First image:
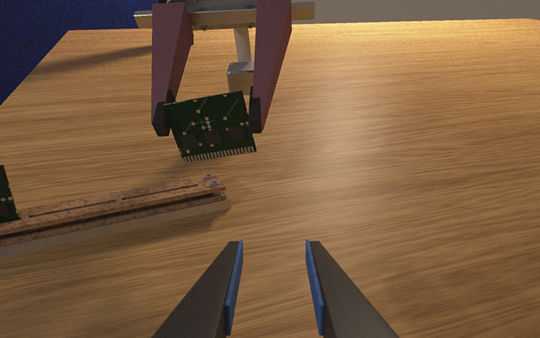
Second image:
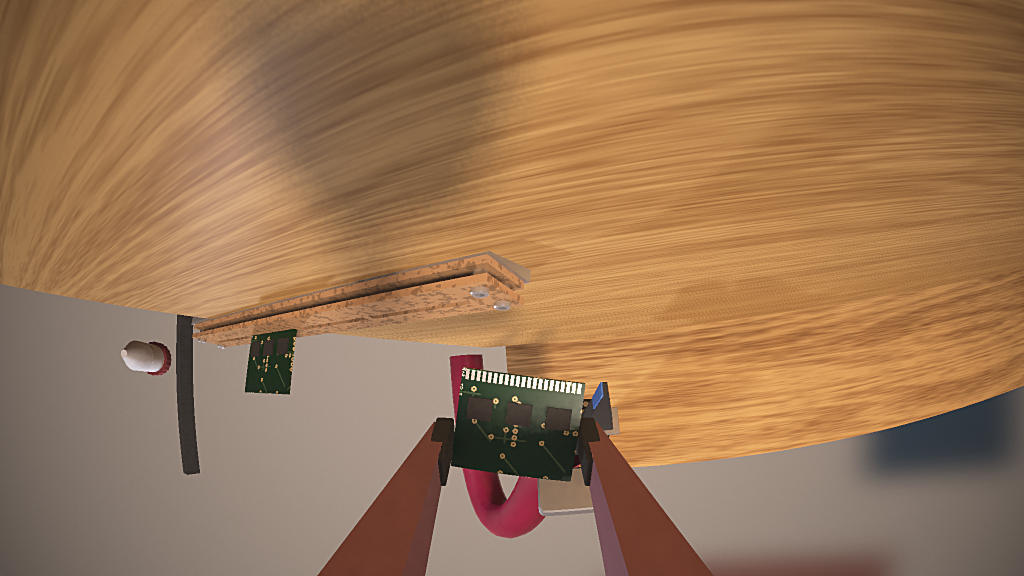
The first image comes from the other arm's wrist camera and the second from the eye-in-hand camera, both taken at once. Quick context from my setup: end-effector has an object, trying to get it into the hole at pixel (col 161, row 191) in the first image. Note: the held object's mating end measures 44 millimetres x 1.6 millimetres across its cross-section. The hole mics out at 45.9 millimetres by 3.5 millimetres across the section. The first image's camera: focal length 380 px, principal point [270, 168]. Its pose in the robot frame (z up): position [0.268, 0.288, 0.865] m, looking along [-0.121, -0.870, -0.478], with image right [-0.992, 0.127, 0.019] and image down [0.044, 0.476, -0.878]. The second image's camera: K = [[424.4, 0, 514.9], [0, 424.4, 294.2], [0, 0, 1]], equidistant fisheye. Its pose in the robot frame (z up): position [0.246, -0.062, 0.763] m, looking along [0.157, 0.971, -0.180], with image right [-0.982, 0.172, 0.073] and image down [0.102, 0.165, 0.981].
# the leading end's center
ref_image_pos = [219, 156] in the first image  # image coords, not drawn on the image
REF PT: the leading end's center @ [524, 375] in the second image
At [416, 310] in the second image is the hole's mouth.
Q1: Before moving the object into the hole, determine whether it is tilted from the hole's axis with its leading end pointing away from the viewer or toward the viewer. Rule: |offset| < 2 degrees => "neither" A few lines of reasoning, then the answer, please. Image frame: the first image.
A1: If it were straight, the object would be seen about 73° from end-on
It's seen about 62° from end-on
Its tail end leans 73 - 62 = 11° toward the viewer, so its leading end points away from the viewer
Answer: Away

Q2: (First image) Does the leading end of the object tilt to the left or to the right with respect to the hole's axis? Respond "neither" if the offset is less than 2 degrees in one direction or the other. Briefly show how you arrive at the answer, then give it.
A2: Leading end at [219, 156]
30 mm back along its center line: [205, 109]
If it were straight, that would be at [214, 105]
The difference has a component of 10.5 px to the left
At about 1.83 px/mm, that's 10.5 / 1.83 = 5.7 mm
Its tail end leans asin(5.7 / 30) = 11° that way, so its leading end points to the right
Answer: Right

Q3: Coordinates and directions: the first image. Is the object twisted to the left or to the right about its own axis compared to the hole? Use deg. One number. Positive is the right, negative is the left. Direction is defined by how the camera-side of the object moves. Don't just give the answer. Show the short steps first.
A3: Across its leading end, its midline runs from [184, 162] to [256, 151]
Matched to the hole, that would run from [184, 170] to [253, 143]
So it's rolled about 26° to the left
Answer: -26

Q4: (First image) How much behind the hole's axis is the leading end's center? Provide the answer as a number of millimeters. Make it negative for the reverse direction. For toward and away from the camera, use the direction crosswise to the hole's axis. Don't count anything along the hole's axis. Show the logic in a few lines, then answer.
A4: The first image: leading end at [219, 156], hole at [161, 191]
The second image: leading end at [524, 375], hole at [416, 310]
Let g be the gap along the axis, d the offset away from the first image's camera, and s the offset to the right in the first image
s ≈ 36.7 mm
In the first image it looks 14.7 mm out along the axis: 0.93 g + 0.36 d - 0.03 s = 14.7
In the second image it looks 20.1 mm out along the axis: 0.96 g - 0.25 d - 0.15 s = 20.1
Solving: g = 22.8 mm, d = -15.0 mm
Answer: -15.0
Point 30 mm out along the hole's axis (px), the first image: [154, 145]
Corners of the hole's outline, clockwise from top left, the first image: [122, 198], [197, 183], [198, 185], [122, 200]
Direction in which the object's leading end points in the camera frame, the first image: [0.19, 0.83, 0.53]
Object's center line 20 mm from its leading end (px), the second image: [516, 430]
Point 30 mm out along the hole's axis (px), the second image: [411, 392]
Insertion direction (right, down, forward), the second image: [0.00, -0.94, 0.33]
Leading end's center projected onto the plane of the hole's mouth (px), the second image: [524, 314]
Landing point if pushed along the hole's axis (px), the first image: [223, 192]

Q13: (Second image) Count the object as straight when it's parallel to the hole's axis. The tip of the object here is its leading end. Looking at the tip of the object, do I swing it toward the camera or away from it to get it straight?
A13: Away
